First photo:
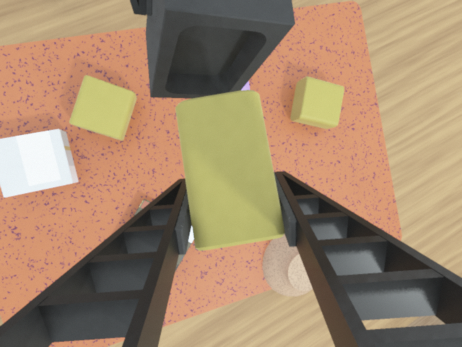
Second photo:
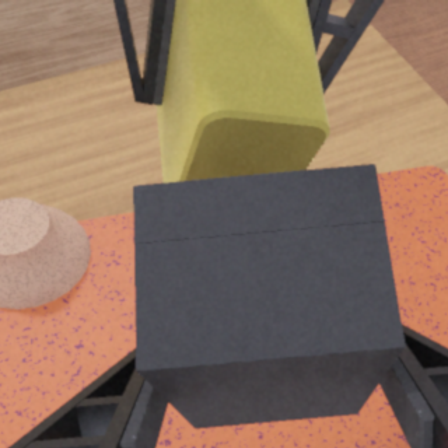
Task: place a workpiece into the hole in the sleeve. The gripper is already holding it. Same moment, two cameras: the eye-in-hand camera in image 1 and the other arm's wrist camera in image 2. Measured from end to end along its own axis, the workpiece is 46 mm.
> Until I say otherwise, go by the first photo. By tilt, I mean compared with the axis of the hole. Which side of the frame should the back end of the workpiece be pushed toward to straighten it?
Left
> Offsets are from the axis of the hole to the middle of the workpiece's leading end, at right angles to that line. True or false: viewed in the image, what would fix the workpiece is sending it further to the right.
False
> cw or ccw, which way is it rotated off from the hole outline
ccw
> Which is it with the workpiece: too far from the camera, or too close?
Too far from the camera, 4.1 mm.
